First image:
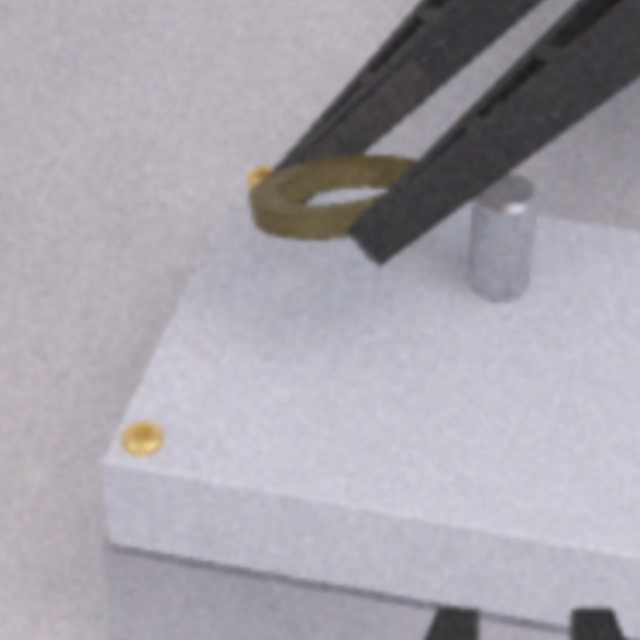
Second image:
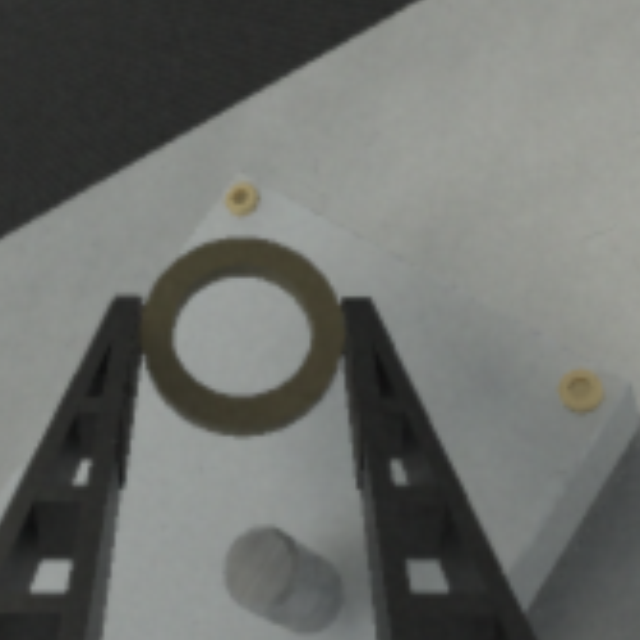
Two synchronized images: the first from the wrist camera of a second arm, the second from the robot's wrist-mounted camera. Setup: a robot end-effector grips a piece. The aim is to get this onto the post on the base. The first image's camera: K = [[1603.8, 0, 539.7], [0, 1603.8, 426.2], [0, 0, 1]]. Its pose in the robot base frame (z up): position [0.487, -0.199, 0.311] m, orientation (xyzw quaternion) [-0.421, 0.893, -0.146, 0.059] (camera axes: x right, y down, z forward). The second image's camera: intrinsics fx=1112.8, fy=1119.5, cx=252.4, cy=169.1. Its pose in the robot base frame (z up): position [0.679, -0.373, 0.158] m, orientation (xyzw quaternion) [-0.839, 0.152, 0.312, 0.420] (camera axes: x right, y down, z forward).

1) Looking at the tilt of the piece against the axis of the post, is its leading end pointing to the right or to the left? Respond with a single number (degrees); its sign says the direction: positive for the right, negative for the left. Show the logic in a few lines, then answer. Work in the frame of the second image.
Leading end at (242, 339)
10 mm back along its center line: (242, 312)
If it were straight, that would be at (217, 314)
The difference has a component of 23.2 px to the right
At about 6.43 px/mm, that's 23.2 / 6.43 = 3.6 mm
Its tail end leans asin(3.6 / 10) = 21° that way, so its leading end points to the left
Answer: -21
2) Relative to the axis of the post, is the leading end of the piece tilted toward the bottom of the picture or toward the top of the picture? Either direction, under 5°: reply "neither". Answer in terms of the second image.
neither
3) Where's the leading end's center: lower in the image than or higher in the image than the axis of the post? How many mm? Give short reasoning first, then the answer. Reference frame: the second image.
Leading end at (242, 339), post at (259, 566)
Gap along the axis ≈ 5.6 mm
Pushed straight on, it lands at (255, 352)
Its miss has a component of 214.2 px toward the top of the picture
Scale that way ≈ 6.62 px/mm
Offset = 214.2 / 6.62 = 32.4 mm
Answer: 32.4 mm higher
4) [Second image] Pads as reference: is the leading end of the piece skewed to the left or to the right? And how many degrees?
Can't tell exactly from this view: somewhere between 23° left and 7° right. I'd look again from closer, or from another side.
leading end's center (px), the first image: (344, 208)
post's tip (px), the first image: (507, 188)
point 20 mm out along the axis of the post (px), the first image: (516, 93)
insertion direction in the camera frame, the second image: [0.36, 0.48, 0.80]
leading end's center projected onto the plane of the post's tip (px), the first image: (343, 235)
